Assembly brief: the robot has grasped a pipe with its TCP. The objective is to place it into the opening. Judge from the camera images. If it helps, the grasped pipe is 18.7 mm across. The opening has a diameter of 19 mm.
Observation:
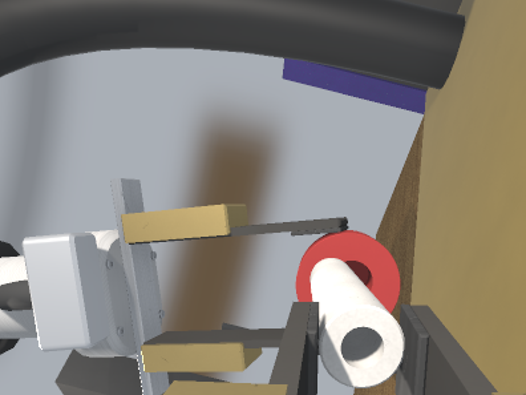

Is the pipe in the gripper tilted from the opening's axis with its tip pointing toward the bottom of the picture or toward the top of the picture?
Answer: Down
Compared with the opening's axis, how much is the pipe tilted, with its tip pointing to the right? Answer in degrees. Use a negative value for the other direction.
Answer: -2
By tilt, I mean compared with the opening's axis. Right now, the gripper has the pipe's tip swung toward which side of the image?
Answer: Left
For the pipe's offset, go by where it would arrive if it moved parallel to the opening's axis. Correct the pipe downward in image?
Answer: Yes
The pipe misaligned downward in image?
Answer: No
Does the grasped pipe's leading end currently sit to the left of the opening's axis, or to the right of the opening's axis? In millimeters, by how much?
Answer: Left, 9 mm
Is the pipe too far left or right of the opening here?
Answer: left
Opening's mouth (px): (351, 281)
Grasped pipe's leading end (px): (331, 279)
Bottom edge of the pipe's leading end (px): (331, 299)
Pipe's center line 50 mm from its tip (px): (340, 298)
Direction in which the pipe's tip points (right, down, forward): [-0.01, -0.16, 0.99]
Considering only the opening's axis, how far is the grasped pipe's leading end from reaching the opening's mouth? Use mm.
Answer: Unclear from nearly end-on: about 0 to 17 mm. A look from the side would help.
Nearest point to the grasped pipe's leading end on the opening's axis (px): (351, 281)
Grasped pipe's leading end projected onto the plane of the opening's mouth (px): (331, 278)
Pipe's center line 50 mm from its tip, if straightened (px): (335, 304)
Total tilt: 3°
